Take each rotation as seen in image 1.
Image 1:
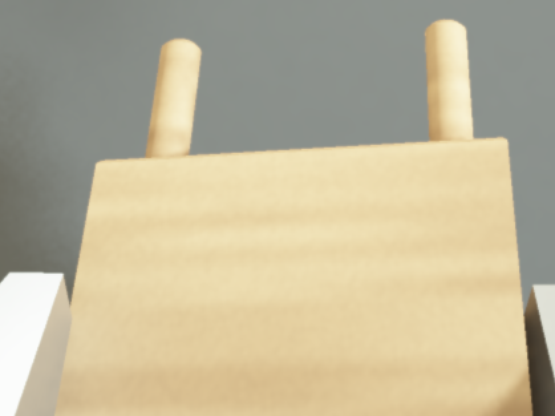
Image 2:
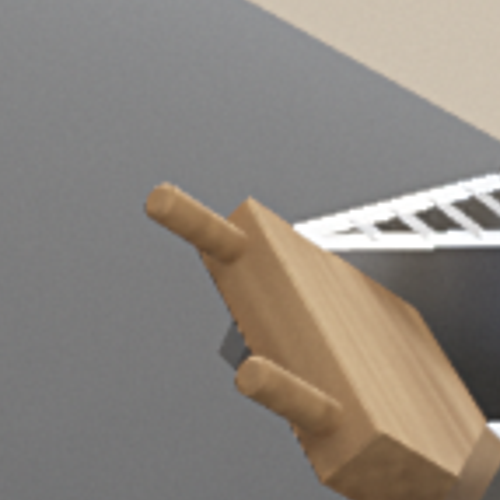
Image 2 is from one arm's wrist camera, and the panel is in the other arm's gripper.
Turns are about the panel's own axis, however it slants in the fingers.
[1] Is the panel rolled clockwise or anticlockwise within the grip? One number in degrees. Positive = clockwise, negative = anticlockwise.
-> -13
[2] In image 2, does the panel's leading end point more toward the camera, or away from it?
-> toward
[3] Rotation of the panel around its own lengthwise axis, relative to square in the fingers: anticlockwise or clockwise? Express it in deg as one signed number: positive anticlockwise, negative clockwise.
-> 13
